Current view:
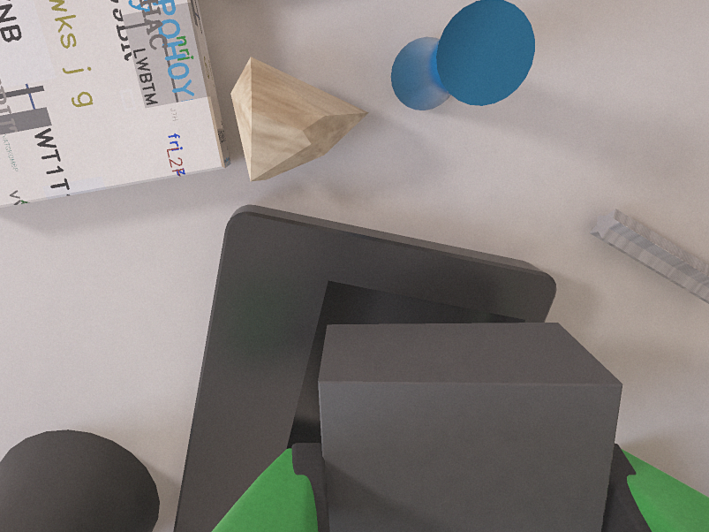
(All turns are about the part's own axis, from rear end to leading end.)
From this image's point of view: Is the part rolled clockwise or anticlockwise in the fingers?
Anticlockwise
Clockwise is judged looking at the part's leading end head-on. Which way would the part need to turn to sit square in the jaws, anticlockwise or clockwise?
Anticlockwise
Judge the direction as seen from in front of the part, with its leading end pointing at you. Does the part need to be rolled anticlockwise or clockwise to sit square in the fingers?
Anticlockwise
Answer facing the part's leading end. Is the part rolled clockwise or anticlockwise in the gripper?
Clockwise
